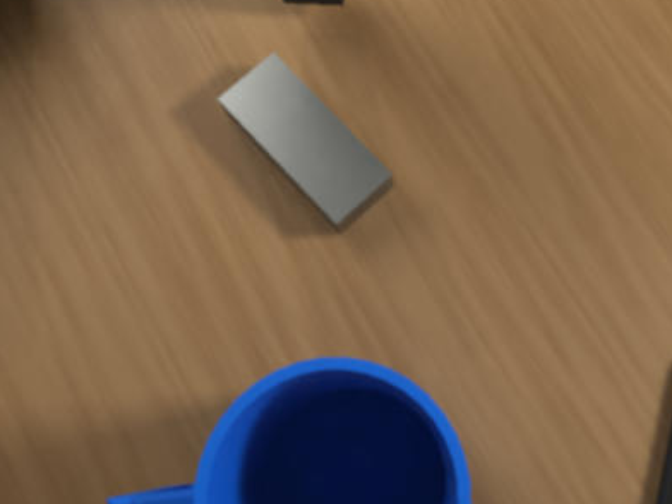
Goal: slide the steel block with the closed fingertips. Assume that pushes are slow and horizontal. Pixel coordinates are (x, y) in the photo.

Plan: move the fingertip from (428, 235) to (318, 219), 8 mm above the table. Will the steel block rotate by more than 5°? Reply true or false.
true
